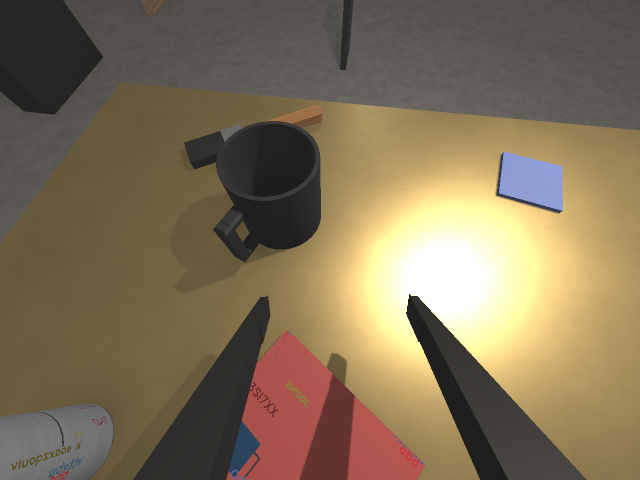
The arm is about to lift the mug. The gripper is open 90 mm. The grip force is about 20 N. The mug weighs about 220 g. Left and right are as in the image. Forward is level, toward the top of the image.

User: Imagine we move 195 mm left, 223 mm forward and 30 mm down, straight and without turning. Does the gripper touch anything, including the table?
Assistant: Yes
